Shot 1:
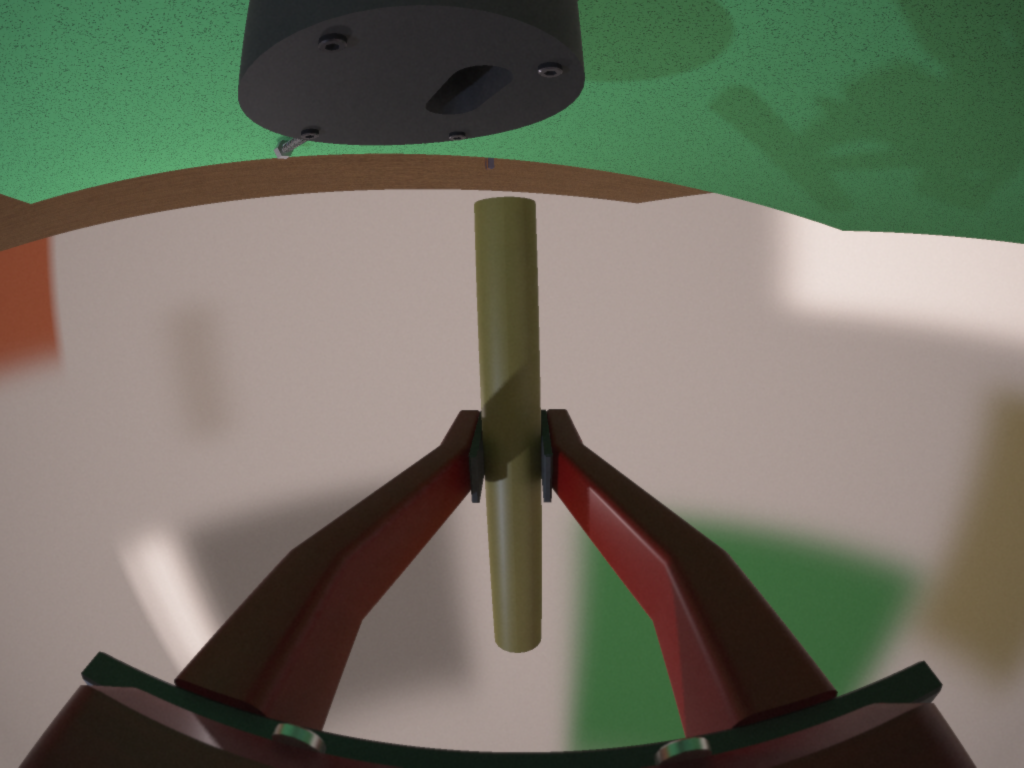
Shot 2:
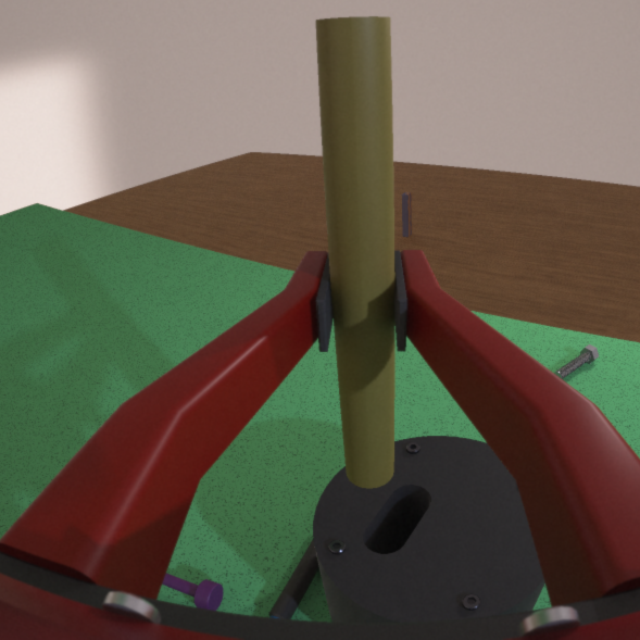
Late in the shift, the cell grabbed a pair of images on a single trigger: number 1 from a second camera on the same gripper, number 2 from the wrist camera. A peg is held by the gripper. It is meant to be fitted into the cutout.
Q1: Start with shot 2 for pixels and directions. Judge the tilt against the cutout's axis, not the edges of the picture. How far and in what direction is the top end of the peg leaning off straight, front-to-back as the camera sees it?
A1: 3° toward the camera
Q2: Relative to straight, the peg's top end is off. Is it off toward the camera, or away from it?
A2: toward
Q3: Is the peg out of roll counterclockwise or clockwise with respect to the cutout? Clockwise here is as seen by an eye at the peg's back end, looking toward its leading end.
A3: counterclockwise
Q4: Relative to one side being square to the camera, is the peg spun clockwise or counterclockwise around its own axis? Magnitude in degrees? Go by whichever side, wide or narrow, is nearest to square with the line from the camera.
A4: 2 degrees clockwise
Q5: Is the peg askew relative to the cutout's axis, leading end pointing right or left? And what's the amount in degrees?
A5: 1 degree left
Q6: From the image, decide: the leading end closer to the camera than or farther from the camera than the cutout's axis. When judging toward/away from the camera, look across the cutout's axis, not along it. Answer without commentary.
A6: farther
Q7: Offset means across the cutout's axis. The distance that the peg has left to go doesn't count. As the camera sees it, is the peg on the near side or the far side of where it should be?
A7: the far side
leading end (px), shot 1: (506, 210)
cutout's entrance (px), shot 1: (466, 92)
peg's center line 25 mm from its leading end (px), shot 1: (508, 298)
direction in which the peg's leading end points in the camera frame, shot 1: [-0.03, -0.98, -0.19]
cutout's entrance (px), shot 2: (398, 517)
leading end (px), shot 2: (370, 447)
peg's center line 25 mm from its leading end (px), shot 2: (368, 395)
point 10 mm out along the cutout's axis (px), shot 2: (398, 502)
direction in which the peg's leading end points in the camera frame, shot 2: [0.03, 0.93, 0.37]
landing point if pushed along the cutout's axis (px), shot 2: (373, 507)
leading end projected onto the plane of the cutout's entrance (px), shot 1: (501, 97)
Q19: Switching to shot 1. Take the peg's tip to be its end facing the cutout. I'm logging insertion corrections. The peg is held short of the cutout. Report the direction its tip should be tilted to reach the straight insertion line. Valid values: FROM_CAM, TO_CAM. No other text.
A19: TO_CAM
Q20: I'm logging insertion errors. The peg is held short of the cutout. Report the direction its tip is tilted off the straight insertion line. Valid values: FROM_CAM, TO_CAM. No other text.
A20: FROM_CAM
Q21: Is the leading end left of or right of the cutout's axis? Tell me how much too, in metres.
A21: 0.0098 m right
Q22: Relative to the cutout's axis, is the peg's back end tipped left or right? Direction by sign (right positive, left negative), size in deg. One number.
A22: -1
